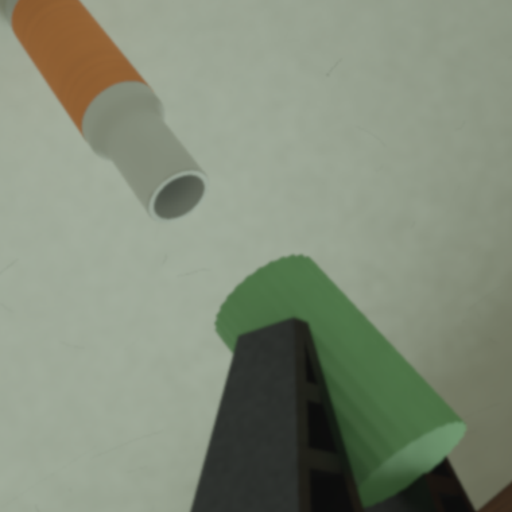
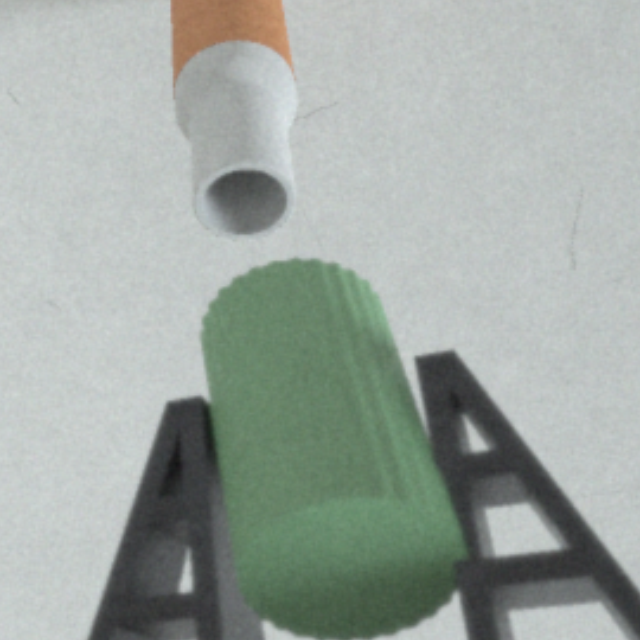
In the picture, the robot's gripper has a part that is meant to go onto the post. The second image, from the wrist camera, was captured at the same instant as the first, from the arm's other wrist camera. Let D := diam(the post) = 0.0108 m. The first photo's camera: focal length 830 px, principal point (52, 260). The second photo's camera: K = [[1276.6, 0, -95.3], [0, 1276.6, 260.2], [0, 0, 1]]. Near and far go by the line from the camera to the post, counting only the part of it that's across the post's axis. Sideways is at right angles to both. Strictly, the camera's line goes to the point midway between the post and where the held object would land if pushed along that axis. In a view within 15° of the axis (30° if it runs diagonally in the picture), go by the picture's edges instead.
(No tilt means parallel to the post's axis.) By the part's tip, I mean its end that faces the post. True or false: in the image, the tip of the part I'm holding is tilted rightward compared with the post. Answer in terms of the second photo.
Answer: False

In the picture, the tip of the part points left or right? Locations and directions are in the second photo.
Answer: left

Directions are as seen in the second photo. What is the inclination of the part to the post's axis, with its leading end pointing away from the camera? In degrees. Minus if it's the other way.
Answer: +2.5

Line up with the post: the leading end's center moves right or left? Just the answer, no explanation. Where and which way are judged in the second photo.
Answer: Left

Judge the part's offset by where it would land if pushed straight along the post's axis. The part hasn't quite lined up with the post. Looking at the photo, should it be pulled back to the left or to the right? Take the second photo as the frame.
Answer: It should be pulled back to the left.

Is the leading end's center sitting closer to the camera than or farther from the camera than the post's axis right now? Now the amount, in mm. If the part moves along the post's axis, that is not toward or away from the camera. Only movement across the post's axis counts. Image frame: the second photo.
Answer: Closer, 1 mm
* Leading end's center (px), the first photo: (265, 298)
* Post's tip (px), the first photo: (179, 197)
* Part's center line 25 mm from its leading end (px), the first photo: (386, 440)
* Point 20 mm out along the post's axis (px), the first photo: (245, 287)
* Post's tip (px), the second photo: (244, 202)
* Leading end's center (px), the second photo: (291, 329)
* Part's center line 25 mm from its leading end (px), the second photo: (341, 533)
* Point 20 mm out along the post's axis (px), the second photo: (256, 328)
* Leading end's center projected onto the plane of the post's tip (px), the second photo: (274, 193)
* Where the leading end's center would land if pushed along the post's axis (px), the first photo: (193, 202)

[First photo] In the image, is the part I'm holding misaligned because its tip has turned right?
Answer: No

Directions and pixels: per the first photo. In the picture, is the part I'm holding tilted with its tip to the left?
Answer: Yes
